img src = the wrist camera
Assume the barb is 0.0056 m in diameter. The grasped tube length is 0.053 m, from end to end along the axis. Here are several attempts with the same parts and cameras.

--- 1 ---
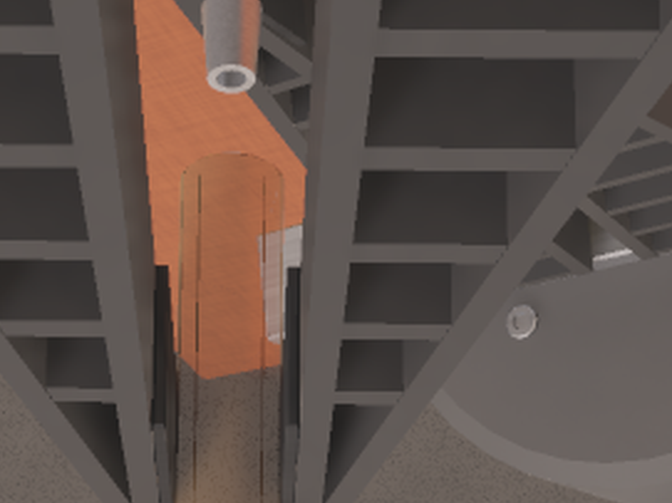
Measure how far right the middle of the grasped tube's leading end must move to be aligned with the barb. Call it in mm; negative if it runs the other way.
-0.1
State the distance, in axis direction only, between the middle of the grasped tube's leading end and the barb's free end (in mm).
9.9

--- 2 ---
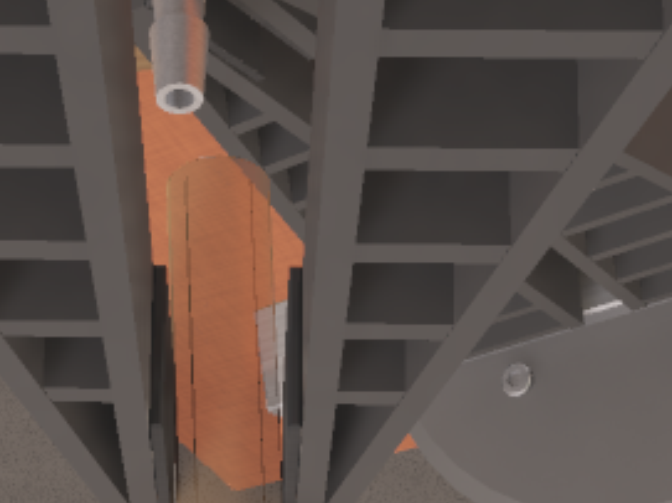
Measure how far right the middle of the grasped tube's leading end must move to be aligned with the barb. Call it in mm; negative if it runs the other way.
-3.4
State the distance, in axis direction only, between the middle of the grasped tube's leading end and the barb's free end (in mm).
9.6

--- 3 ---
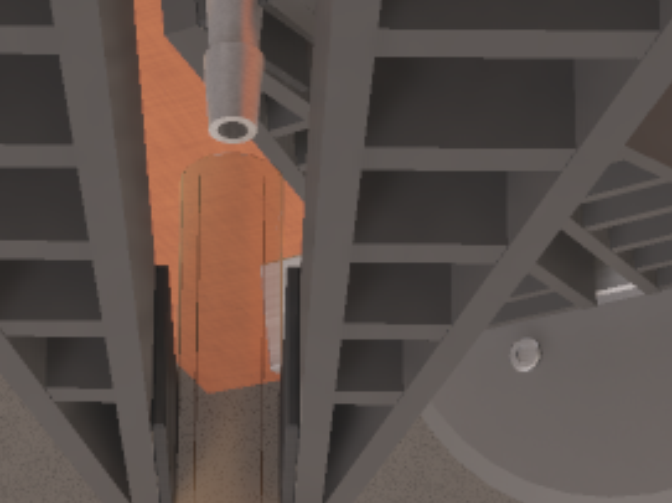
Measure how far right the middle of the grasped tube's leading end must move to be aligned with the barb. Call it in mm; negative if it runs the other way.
0.0
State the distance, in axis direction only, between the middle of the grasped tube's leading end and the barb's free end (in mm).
4.8

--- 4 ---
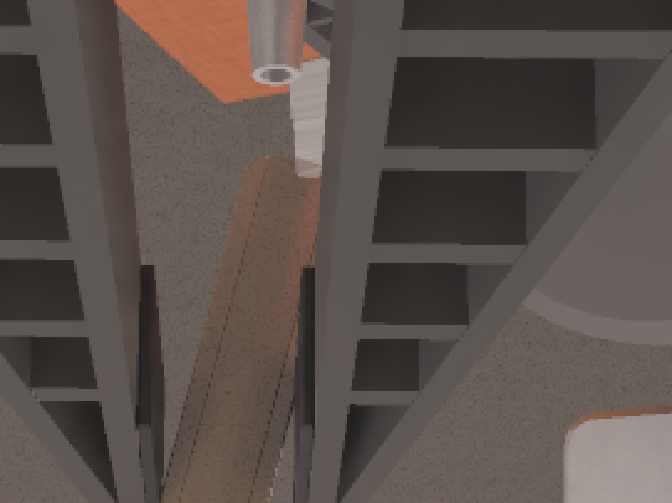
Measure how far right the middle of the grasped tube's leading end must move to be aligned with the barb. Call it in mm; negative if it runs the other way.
-1.9
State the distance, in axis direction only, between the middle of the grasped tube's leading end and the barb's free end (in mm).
10.7

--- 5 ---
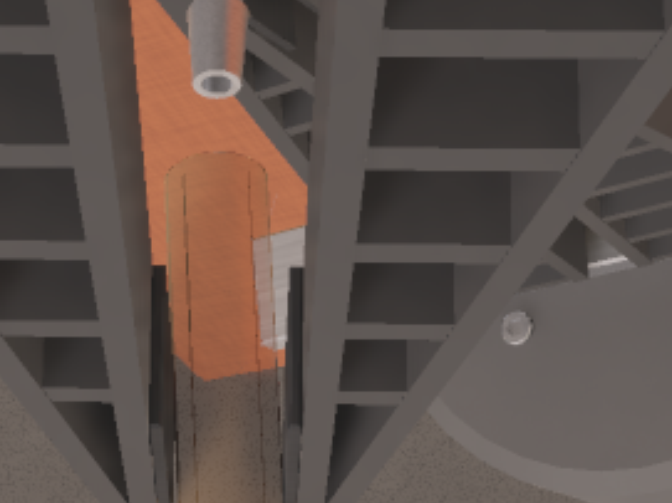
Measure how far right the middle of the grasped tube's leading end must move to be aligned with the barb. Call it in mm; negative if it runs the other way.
0.0
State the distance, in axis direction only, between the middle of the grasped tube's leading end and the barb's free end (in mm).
8.3

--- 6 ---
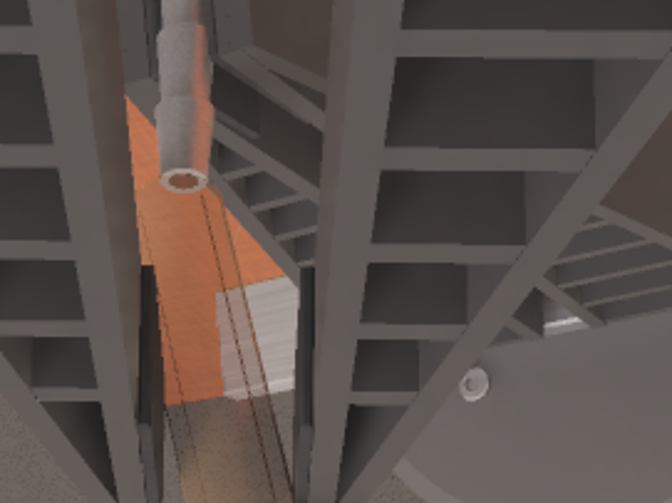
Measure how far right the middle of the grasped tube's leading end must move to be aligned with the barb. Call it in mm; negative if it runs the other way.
1.0
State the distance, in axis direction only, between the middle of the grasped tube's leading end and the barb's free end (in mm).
3.1

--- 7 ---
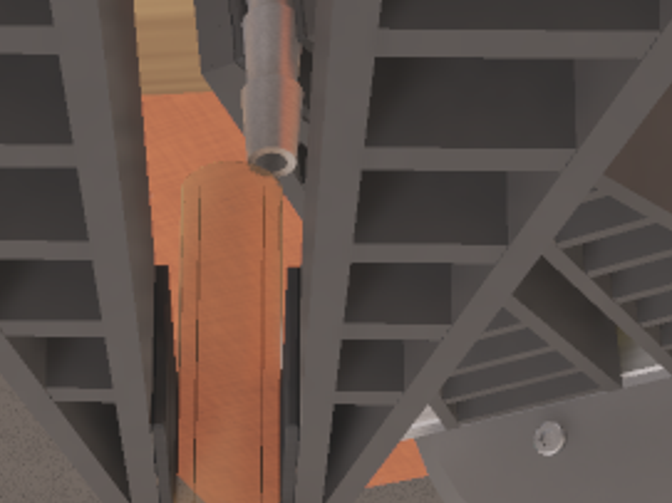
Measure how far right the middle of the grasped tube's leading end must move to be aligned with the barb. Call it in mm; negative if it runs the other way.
3.5
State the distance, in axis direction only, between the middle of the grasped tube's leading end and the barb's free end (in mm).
0.2

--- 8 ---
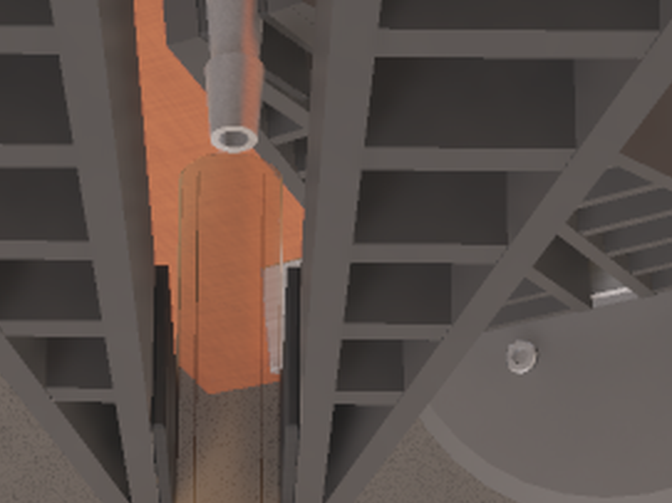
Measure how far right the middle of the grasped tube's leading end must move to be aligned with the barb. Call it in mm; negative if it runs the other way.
0.2
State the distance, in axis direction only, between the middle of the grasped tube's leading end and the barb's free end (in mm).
6.3
